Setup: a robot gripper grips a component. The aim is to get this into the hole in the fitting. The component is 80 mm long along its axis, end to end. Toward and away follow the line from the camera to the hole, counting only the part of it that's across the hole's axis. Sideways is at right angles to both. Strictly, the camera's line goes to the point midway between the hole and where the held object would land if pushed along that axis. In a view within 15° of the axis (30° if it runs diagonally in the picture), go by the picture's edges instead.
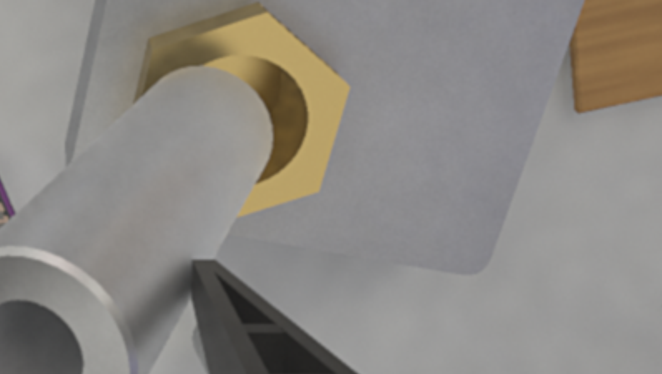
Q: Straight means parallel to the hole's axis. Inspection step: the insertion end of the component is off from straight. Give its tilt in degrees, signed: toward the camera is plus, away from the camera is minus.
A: -12°
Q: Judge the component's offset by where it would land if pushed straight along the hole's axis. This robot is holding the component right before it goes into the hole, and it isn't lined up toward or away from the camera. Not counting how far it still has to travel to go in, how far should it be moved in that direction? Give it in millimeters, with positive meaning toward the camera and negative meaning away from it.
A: -5.5 mm
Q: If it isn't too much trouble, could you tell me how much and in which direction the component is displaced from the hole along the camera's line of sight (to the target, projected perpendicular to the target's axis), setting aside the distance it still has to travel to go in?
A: 5.5 mm toward the camera
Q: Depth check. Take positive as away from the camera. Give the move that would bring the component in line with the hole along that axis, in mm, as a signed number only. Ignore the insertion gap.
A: +5.5
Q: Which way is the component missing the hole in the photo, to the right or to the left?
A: It's missing it to the left.
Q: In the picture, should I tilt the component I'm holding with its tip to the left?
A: Yes
